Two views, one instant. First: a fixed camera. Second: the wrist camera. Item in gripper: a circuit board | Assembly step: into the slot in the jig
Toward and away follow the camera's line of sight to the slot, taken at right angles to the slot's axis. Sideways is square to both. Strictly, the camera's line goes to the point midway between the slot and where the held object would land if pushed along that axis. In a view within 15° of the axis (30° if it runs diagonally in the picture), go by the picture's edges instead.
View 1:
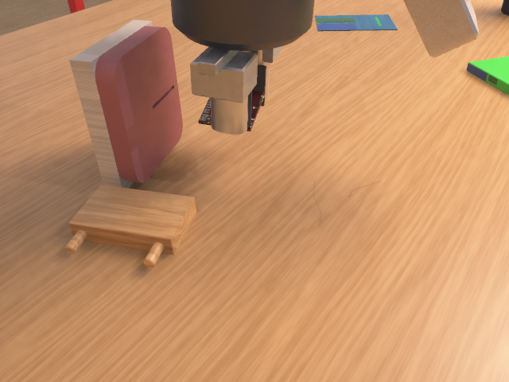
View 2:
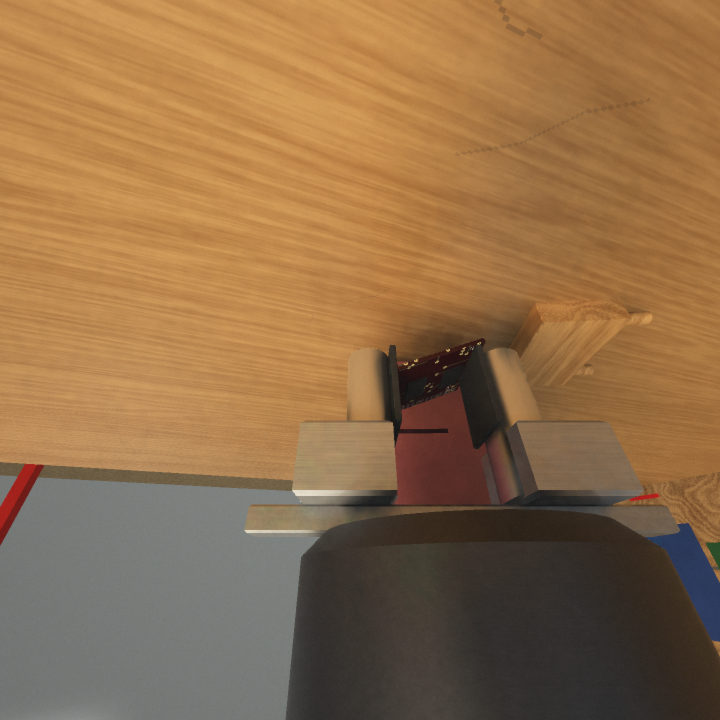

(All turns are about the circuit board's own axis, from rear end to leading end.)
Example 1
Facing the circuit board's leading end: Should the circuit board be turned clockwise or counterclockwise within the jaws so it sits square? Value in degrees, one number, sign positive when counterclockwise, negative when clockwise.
21
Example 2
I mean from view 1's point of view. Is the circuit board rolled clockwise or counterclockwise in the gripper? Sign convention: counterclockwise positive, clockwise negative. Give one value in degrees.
21
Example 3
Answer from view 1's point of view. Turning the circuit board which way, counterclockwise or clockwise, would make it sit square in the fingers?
Clockwise
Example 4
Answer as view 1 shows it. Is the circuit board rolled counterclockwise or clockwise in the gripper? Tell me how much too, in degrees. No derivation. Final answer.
Counterclockwise, 21°
